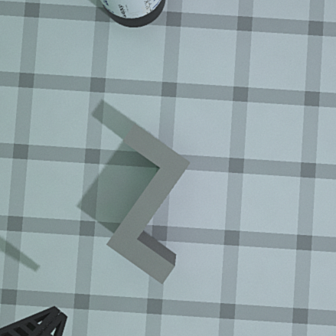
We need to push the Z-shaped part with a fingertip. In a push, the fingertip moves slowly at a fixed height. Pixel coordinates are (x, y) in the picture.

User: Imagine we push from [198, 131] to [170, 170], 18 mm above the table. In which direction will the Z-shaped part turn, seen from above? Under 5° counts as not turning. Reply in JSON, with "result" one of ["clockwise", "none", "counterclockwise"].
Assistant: {"result": "none"}
